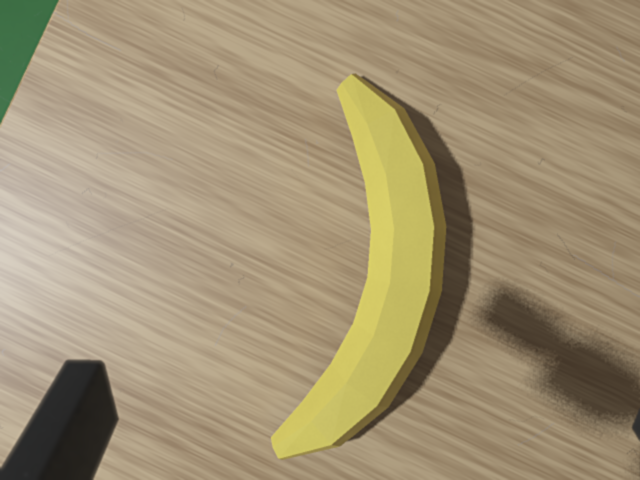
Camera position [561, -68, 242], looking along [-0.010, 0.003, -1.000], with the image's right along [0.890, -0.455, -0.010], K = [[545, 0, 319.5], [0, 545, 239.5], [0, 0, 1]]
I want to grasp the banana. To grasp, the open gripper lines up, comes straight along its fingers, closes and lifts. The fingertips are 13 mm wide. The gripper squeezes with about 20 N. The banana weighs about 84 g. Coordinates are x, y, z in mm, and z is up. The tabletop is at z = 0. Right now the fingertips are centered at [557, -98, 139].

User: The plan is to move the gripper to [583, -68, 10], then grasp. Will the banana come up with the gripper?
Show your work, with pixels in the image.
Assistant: Open fingertips: [254, 215] and [489, 218]
Their height above the table: 10 mm
Way in: clear.
The fingers overlap it by 24 mm from their tips.
Width at the pads: 34 mm
Once gripped, the pads press on it about 15° from head-on.
Weight: about 84 g
Center of mass: [381, 279]
The pads can hold that.
Answer: Yes

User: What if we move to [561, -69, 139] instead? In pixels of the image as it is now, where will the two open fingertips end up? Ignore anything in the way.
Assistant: [64, 244] and [592, 251]

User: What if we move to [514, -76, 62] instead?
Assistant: [58, 323] and [358, 327]
